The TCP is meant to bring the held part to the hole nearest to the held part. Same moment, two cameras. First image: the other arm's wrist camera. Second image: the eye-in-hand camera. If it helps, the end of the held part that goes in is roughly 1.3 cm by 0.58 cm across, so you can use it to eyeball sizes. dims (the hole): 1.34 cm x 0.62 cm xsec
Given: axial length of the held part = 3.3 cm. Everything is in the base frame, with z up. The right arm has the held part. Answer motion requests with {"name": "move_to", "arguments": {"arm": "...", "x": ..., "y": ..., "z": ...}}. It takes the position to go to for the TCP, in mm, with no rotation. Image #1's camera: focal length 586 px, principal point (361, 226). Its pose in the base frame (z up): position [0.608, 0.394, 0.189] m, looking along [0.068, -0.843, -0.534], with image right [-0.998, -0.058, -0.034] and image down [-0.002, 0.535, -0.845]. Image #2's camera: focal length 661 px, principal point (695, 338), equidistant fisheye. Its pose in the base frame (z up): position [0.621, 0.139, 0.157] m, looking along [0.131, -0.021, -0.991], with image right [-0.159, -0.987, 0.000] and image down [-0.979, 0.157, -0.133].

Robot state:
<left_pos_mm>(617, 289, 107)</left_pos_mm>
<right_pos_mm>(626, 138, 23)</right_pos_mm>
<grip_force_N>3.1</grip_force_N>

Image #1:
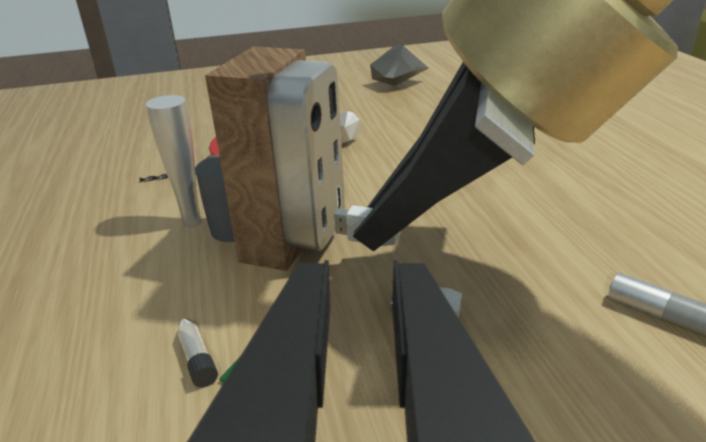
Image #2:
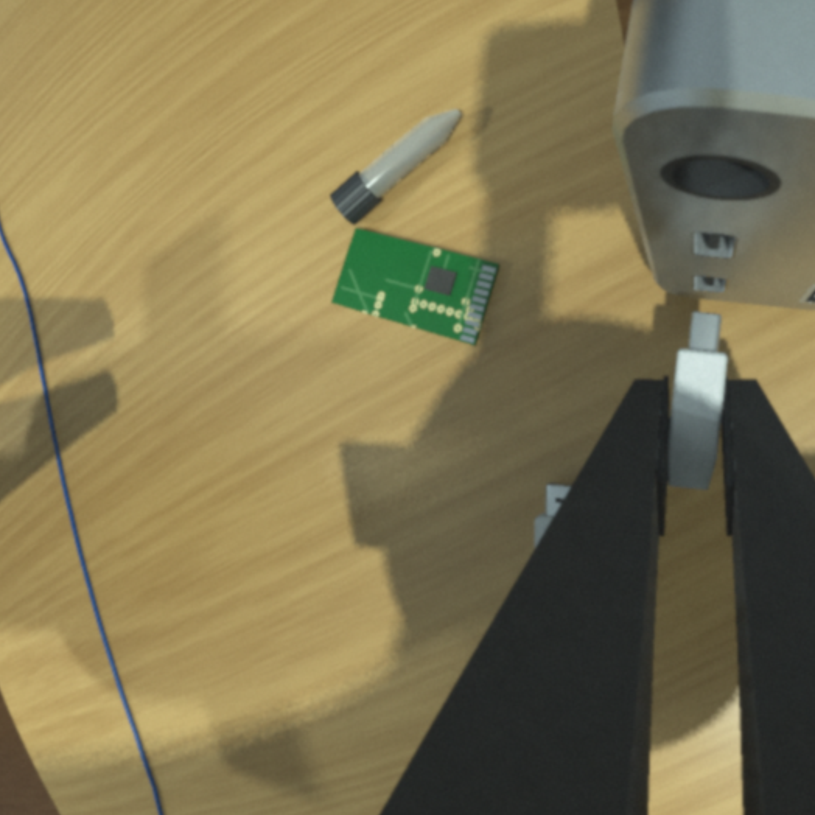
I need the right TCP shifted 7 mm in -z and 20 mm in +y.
{"name": "move_to", "arguments": {"arm": "right", "x": 626, "y": 158, "z": 16}}
